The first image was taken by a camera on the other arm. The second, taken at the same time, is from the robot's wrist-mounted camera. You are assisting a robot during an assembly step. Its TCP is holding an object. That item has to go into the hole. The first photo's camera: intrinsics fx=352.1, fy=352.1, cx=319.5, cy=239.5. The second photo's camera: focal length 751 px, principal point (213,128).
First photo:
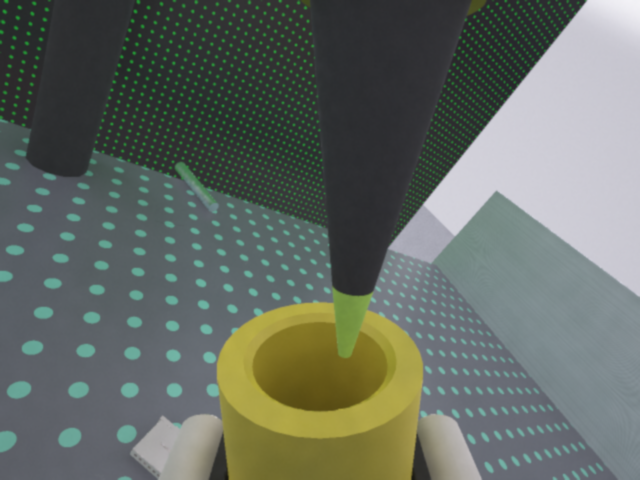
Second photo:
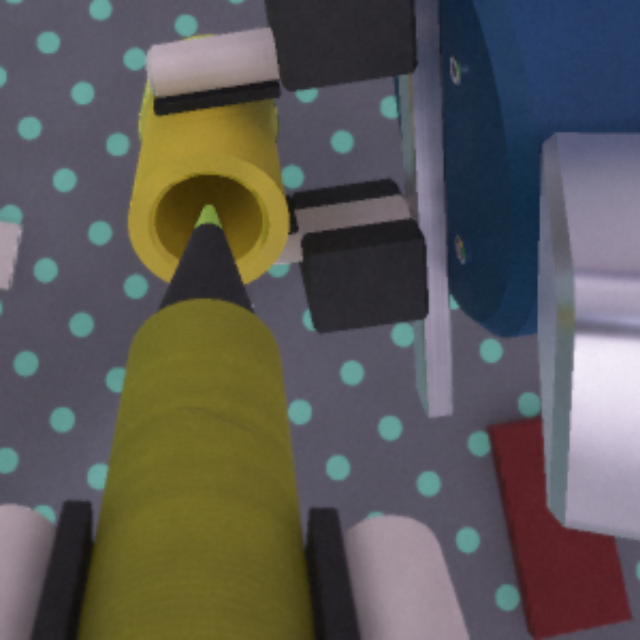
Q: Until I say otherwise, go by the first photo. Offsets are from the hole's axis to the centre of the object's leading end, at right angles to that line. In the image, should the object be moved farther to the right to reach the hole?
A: No
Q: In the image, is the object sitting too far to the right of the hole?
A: Yes
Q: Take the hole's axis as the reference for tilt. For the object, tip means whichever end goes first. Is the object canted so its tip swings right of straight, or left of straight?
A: Left
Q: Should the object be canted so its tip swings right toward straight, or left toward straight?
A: Right
